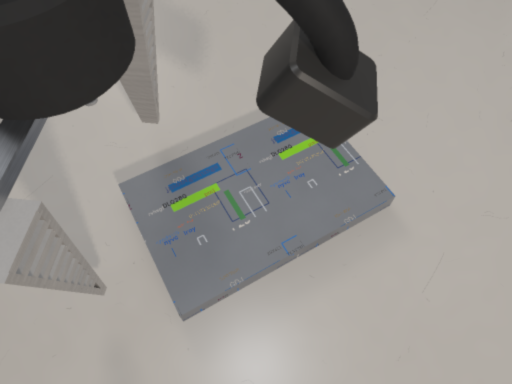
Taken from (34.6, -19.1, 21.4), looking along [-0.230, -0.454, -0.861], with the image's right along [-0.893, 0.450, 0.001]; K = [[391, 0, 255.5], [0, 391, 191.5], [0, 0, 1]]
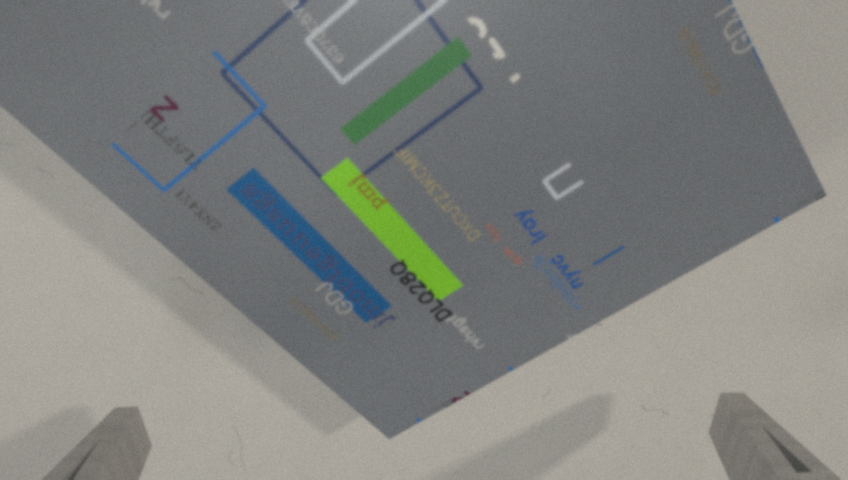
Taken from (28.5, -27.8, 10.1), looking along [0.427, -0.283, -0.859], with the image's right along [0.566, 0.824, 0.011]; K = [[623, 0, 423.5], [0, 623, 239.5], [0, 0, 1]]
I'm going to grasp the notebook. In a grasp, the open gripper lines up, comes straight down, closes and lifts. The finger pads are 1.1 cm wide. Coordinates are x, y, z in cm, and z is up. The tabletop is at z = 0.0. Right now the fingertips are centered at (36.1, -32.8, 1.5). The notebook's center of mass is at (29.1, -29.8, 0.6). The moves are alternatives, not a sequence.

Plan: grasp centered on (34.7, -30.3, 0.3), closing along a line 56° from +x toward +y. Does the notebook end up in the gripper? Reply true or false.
false

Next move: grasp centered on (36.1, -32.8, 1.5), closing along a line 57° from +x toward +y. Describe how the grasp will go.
The fingers miss it, and close on air.

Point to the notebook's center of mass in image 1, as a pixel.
(255, 195)

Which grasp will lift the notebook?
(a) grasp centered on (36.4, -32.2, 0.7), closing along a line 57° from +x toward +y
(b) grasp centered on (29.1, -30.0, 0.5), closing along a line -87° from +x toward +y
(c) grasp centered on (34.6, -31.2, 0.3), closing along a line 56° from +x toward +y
(b)

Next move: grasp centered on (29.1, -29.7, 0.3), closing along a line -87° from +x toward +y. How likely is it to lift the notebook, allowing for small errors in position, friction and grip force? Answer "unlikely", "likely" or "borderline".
likely

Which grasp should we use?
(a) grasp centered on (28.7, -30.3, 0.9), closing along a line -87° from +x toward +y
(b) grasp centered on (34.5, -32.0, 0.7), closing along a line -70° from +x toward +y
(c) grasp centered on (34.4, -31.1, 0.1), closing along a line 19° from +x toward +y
(a)

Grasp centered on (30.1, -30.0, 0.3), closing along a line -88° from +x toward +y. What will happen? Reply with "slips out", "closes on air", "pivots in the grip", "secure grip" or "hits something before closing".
secure grip

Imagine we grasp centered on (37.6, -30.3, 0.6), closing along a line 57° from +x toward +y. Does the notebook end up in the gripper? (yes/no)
no

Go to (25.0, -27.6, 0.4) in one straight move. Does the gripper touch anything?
Yes.

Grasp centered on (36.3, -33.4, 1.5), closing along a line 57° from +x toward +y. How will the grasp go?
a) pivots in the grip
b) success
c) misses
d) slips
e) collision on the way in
c

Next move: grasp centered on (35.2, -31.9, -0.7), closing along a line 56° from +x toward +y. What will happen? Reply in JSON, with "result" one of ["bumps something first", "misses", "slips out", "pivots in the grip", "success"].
{"result": "bumps something first"}
